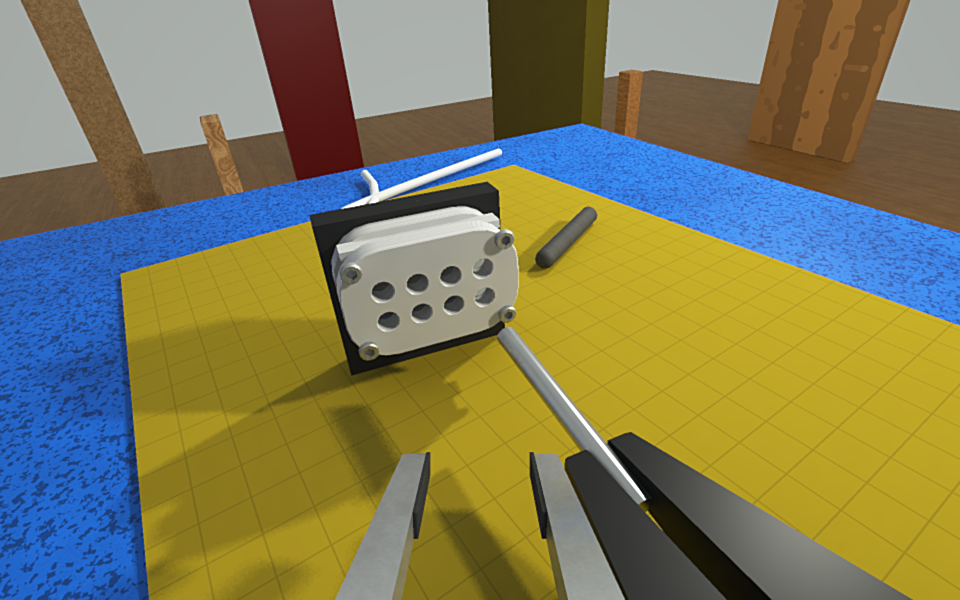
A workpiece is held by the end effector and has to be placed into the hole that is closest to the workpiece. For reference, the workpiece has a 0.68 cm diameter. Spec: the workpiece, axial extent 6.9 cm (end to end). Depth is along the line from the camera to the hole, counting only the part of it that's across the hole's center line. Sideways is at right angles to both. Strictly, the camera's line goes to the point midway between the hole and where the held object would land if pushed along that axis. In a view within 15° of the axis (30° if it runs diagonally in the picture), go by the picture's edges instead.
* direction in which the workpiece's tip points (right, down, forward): [-0.42, -0.53, 0.74]
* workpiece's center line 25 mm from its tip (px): (544, 384)
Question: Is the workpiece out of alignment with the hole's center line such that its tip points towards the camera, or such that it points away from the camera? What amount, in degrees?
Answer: 6° towards
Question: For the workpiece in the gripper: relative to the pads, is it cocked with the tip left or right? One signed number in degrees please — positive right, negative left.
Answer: -1
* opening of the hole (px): (484, 297)
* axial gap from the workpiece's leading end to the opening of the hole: 19.8 mm
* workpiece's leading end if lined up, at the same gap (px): (506, 325)
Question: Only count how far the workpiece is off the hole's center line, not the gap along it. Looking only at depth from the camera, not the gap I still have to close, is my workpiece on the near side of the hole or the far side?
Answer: It's on the far side.
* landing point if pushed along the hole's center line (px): (485, 306)
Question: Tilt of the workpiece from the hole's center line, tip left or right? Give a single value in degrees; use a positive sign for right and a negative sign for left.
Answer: -1
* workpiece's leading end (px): (506, 335)
